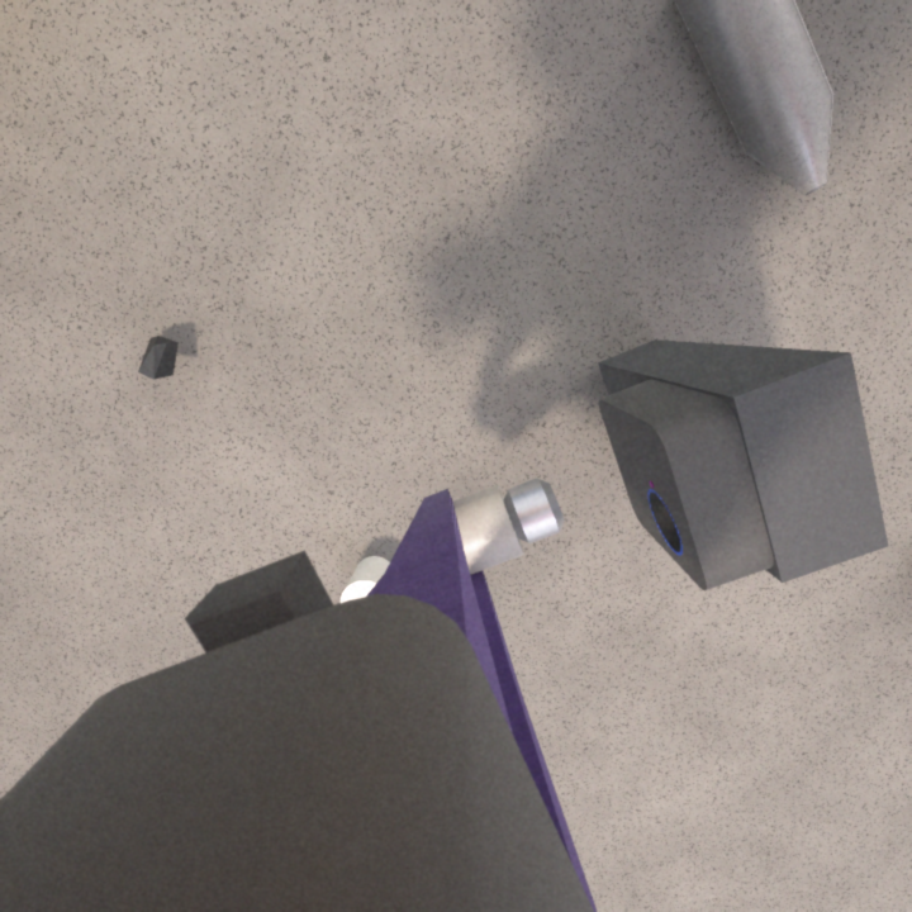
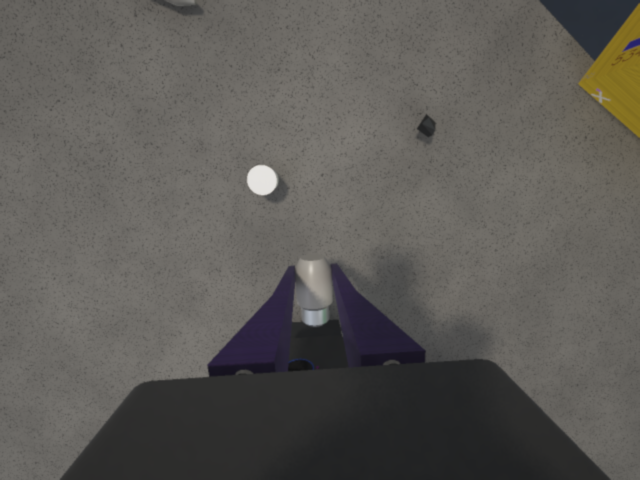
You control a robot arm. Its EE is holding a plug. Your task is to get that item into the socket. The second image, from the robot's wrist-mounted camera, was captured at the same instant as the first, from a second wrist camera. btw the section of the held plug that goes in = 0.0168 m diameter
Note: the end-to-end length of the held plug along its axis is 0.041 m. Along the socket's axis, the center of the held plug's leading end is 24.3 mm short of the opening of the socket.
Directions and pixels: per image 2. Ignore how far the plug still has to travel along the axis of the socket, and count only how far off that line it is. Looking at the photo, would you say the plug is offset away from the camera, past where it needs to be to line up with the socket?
Yes

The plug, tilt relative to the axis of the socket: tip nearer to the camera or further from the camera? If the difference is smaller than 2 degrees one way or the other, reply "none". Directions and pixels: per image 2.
none
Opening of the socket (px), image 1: (664, 521)
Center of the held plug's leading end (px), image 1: (556, 501)
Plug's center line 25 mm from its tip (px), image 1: (475, 532)
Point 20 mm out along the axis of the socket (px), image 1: (593, 547)
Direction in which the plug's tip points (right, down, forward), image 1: [0.93, -0.36, -0.09]
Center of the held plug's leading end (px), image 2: (315, 321)
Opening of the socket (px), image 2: (298, 369)
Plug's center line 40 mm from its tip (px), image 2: (312, 259)
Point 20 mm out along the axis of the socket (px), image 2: (296, 339)
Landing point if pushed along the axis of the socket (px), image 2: (317, 356)
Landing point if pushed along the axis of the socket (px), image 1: (637, 471)
